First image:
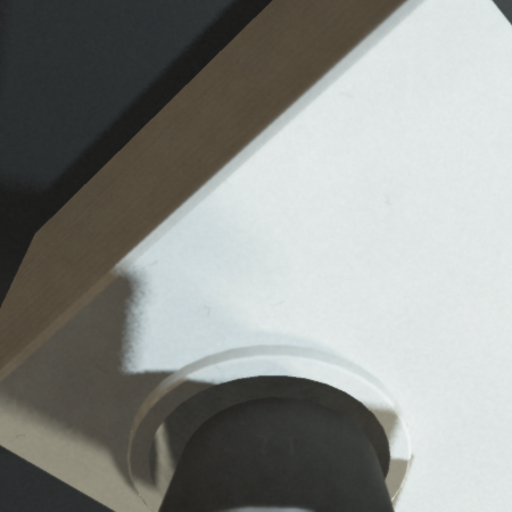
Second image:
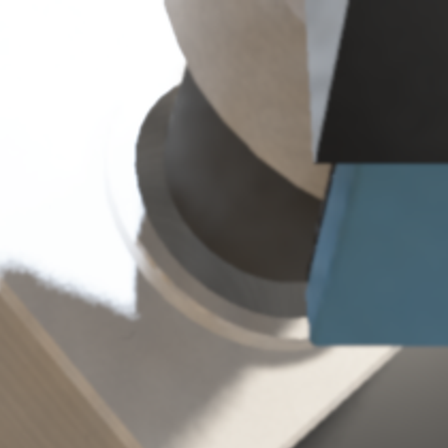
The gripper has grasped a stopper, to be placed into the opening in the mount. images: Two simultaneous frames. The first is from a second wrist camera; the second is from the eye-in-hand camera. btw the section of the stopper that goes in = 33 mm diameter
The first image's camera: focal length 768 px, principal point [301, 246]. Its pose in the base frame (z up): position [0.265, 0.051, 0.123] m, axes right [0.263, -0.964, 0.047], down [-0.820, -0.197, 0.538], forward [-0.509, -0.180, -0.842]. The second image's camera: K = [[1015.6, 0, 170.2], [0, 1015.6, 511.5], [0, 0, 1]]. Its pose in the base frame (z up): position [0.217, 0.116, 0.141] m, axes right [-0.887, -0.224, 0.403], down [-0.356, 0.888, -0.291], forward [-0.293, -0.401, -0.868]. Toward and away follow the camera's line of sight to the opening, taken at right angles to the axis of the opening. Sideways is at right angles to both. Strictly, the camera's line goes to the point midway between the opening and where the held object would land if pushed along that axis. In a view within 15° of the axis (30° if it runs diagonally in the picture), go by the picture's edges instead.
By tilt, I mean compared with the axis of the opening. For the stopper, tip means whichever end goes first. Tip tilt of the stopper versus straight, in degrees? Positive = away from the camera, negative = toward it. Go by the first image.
+6°

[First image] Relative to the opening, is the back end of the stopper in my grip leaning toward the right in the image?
No

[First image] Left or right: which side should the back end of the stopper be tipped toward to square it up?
Right

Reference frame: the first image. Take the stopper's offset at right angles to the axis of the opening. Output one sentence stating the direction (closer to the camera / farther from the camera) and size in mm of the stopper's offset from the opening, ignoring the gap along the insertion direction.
The stopper is 1 mm farther from the camera.

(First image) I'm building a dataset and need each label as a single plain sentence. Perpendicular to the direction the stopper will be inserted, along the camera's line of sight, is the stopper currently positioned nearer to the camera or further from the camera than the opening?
It is positioned further from the camera.
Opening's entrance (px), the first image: [270, 465]
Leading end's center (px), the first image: [279, 478]
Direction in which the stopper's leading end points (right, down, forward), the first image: [0.01, -0.44, 0.90]
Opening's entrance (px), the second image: [261, 193]
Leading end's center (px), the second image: [272, 177]
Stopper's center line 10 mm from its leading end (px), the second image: [308, 128]
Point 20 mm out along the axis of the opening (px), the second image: [353, 85]
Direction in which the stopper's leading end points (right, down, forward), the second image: [-0.30, 0.25, 0.92]
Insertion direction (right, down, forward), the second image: [-0.40, 0.29, 0.87]
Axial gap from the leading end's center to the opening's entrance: 2 mm
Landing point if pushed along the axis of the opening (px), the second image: [265, 186]
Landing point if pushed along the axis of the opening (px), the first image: [279, 468]
